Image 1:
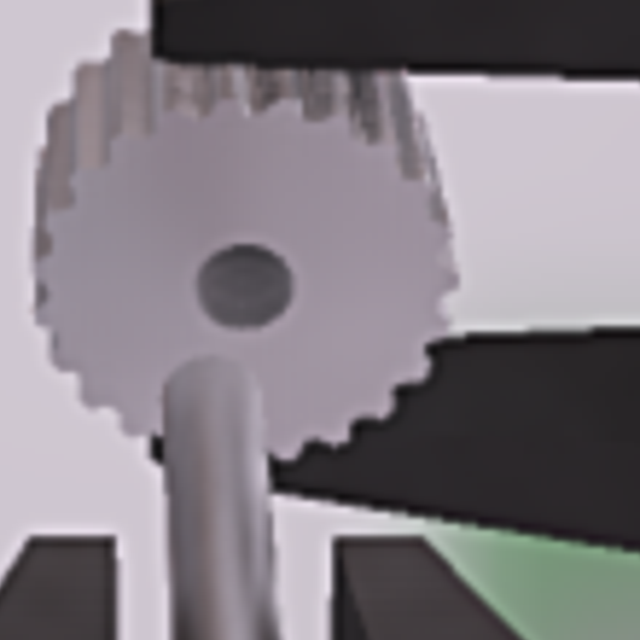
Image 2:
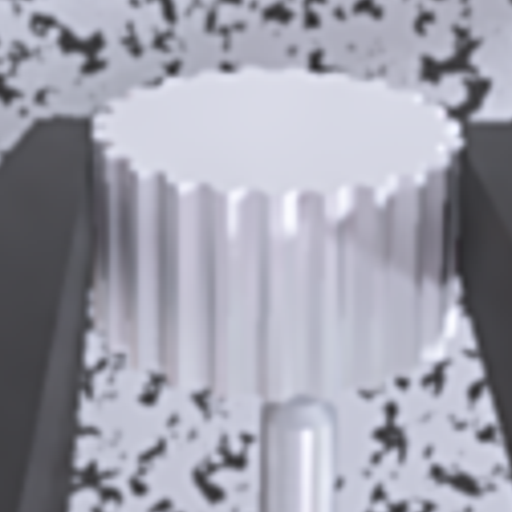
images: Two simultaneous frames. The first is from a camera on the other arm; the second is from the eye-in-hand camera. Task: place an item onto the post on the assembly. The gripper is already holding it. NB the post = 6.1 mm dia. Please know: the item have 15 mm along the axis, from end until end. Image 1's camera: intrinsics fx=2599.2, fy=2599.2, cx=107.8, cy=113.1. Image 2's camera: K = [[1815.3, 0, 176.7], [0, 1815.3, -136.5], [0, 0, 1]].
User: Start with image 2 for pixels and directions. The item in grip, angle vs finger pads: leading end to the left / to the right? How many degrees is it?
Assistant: 0°
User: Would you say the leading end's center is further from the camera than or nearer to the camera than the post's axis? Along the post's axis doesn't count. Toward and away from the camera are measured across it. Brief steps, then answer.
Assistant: Image 2: leading end at (273, 314), post at (298, 395)
Image 1: leading end at (244, 287), post at (210, 386)
Let g be the gap along the axis, d the offset away from image 2's camera, and s the offset to the right in image 2
s ≈ -2.1 mm
In image 2 it looks 5.9 mm out along the axis: 0.88 g + 0.47 d = 5.9
In image 1 it looks 2.6 mm across the axis (right is positive): -1.0 d - 0.01 s = 2.6
Solving: g = 8.1 mm, d = -2.6 mm
=> Nearer
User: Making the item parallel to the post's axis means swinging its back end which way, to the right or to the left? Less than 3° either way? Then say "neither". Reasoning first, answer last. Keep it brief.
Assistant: Leading end at (273, 314)
10 mm back along its center line: (274, 191)
If it were straight, that would be at (274, 191)
The difference has a component of 0.0 px to the right
At about 13.28 px/mm, that's 0.0 / 13.28 = 0.0 mm
Its back end leans asin(0.0 / 10) = 0° that way
=> neither
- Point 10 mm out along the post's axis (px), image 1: (205, 301)
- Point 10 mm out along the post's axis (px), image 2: (300, 277)
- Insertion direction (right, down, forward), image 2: [0.00, 0.98, 0.21]
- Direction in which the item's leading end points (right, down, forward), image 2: [0.00, 0.98, 0.21]
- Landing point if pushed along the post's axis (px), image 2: (272, 411)
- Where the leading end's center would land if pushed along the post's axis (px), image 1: (250, 356)
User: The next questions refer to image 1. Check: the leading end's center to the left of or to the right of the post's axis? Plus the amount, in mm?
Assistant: Right, 2.6 mm
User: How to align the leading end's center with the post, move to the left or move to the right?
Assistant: Left
